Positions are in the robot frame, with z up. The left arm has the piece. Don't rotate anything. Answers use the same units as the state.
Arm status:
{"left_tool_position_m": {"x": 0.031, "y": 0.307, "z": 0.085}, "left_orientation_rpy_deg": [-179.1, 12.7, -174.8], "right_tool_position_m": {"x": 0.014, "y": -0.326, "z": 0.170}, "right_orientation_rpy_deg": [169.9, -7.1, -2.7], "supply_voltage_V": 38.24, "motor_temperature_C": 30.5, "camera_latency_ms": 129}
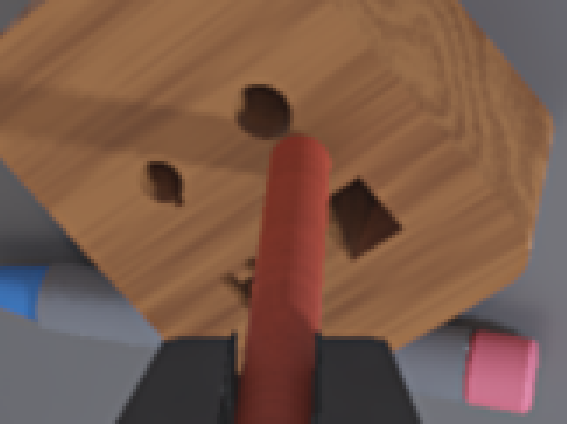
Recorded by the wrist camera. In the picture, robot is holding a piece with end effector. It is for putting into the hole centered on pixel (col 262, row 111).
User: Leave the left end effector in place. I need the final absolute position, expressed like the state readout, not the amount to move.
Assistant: {"x": 0.031, "y": 0.307, "z": 0.085}
